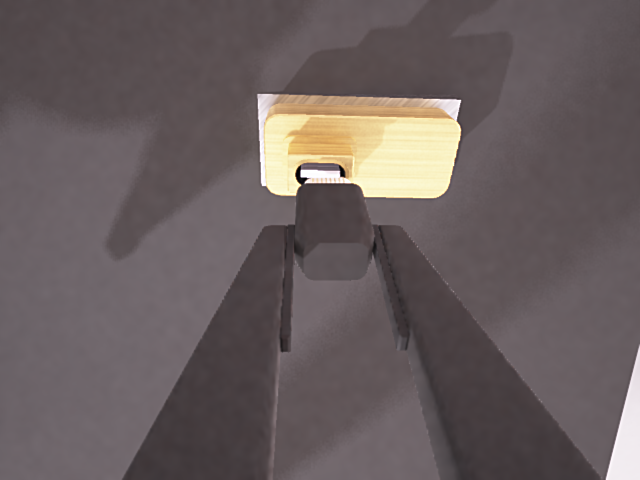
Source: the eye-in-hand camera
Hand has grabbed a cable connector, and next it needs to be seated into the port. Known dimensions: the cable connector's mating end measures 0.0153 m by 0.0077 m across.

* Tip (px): [327, 188]
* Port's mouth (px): [320, 175]
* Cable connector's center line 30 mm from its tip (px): [333, 242]
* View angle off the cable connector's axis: 26.0°
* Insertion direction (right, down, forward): [-0.03, -0.55, 0.84]
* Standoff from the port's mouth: 4.8 mm
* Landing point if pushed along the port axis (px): [326, 181]
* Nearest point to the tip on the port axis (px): [320, 181]
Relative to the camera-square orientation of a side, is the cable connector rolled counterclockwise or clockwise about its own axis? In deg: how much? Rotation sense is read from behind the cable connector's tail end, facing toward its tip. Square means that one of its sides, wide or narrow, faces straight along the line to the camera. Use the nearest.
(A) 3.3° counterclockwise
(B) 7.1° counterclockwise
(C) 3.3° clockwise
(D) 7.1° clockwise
D
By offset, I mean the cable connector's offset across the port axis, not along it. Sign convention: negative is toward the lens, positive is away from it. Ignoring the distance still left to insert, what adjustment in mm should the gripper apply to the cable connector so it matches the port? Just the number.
-2.5
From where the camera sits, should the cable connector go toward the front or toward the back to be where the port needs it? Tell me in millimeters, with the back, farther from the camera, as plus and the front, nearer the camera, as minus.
-2.5 mm
